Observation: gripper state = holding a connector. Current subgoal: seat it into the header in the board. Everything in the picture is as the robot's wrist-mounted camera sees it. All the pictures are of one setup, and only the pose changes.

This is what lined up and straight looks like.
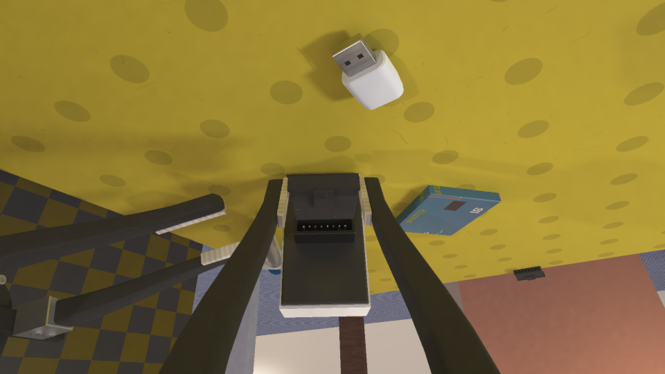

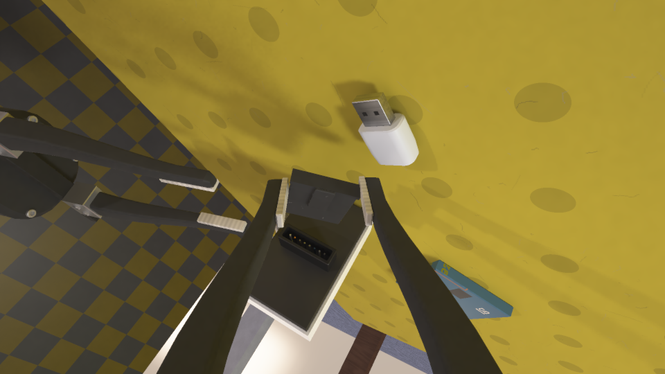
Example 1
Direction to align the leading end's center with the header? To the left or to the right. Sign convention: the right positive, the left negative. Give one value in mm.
-4
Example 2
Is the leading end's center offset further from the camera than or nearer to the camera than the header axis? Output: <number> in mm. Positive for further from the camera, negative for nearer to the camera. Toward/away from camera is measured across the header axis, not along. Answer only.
+5
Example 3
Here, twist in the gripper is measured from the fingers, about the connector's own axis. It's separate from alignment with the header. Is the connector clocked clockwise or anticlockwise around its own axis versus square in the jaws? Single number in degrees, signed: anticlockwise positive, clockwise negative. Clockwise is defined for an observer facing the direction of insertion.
-9

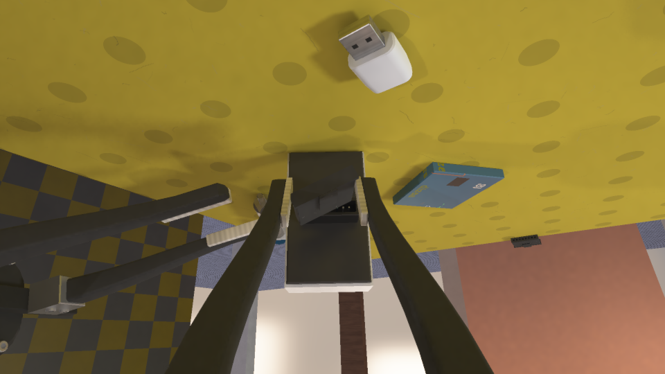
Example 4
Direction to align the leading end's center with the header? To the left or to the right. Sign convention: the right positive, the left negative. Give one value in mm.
+2
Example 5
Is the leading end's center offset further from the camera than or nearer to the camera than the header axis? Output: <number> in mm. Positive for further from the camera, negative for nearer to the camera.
-4
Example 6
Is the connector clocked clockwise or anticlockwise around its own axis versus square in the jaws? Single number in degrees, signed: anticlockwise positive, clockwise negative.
+26

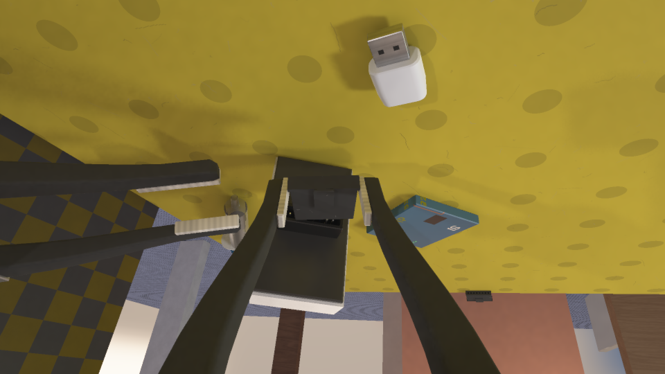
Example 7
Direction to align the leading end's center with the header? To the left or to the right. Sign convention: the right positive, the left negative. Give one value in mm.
-5
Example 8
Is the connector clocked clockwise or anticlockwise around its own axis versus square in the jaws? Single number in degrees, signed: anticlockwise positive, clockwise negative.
0

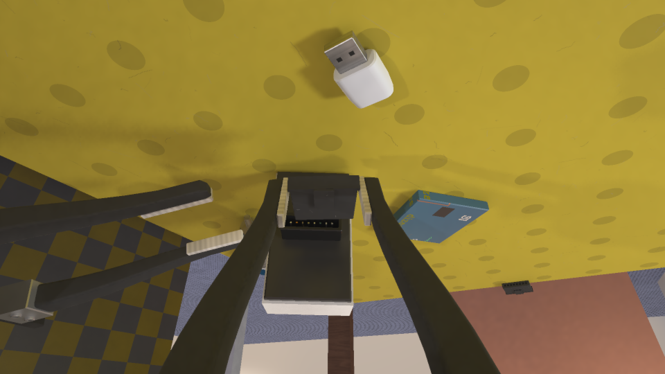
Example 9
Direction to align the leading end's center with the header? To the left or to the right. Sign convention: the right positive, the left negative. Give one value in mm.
-6
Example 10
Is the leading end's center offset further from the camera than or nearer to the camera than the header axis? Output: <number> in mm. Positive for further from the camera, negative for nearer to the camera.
-2
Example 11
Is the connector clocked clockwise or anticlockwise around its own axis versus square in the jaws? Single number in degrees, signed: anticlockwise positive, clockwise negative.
0

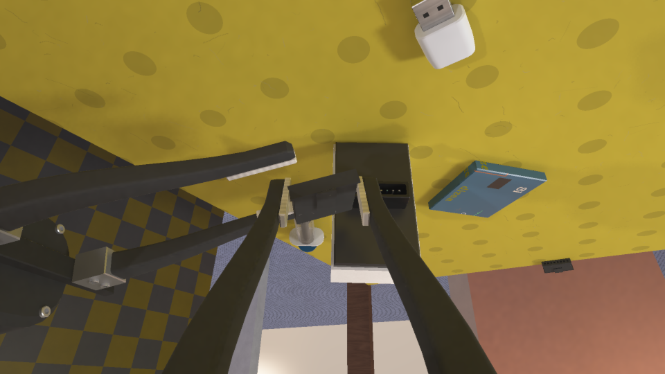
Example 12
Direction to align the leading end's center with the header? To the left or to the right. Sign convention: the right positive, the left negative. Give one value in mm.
+25
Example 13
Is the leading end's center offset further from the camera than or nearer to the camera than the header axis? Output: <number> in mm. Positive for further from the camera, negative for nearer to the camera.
-19
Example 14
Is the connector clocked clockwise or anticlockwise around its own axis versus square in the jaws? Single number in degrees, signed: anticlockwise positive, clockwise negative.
+16

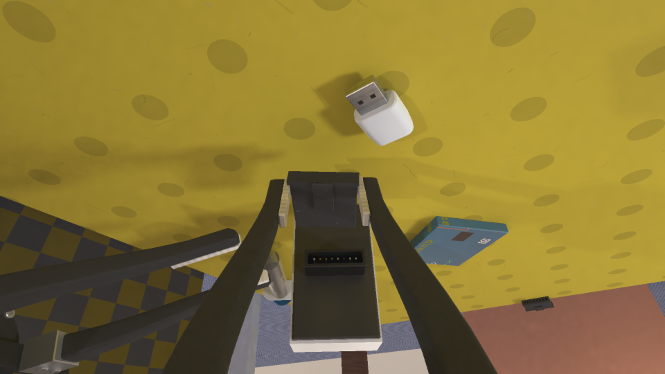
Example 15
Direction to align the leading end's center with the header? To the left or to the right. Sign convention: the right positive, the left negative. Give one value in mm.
+5
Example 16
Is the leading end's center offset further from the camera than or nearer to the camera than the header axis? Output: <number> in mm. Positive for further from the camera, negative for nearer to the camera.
+7
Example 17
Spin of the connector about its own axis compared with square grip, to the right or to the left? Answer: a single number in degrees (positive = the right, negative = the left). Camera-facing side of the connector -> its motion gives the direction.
-5

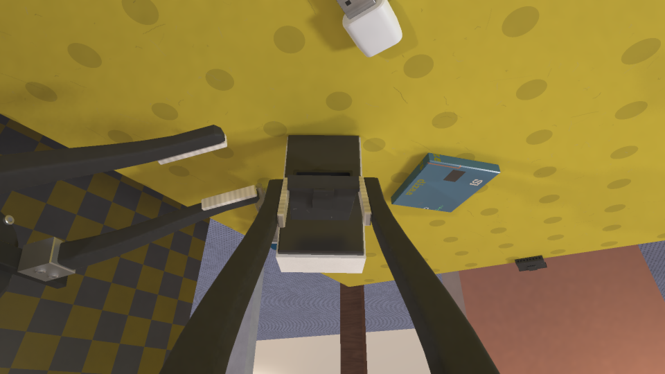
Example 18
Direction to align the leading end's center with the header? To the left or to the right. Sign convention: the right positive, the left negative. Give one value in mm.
+2
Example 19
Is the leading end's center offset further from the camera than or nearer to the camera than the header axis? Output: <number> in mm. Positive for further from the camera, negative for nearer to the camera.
-23
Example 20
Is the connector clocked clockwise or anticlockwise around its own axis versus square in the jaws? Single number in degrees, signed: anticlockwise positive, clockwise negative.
0
